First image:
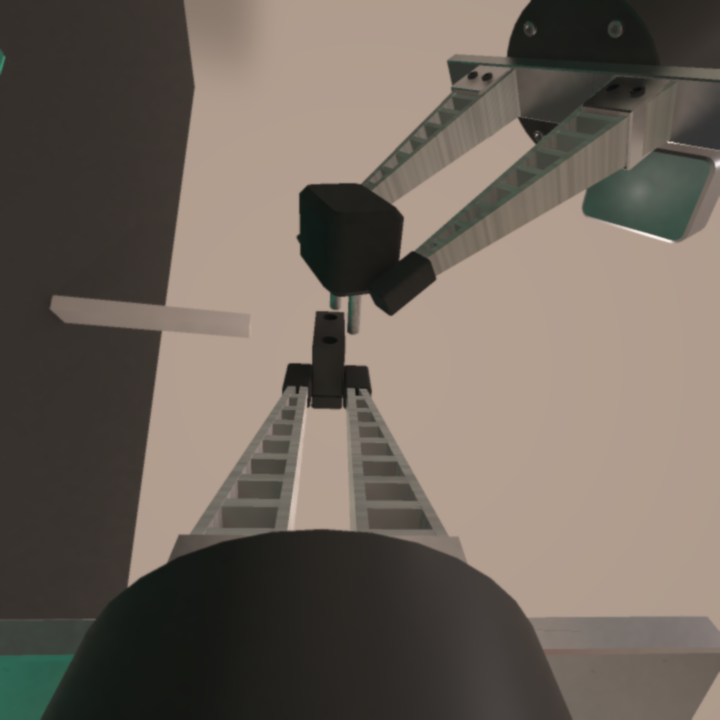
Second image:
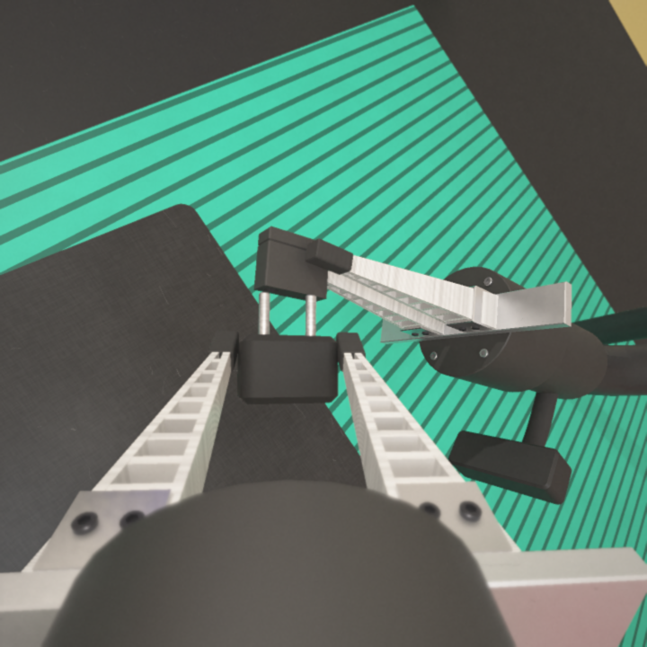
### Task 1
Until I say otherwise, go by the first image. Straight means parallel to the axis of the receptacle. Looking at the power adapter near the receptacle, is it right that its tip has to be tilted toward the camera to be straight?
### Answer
Yes
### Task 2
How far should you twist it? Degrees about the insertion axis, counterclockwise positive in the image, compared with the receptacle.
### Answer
-19
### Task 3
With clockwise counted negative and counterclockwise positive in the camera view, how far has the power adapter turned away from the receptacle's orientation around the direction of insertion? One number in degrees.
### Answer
+19°
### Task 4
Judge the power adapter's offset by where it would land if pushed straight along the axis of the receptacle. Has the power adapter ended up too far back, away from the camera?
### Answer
Yes
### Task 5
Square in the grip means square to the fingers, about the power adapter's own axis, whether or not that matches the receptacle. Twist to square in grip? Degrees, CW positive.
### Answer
-11°
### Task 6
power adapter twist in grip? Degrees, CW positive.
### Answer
+11°
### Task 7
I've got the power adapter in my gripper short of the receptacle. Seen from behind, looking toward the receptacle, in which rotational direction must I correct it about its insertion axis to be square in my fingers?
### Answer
Counter-clockwise
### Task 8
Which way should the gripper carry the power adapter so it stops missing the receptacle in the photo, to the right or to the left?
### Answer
It should carry it to the left.
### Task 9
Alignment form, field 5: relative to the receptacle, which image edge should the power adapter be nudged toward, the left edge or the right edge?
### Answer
Left edge
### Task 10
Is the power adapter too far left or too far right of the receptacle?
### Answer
right
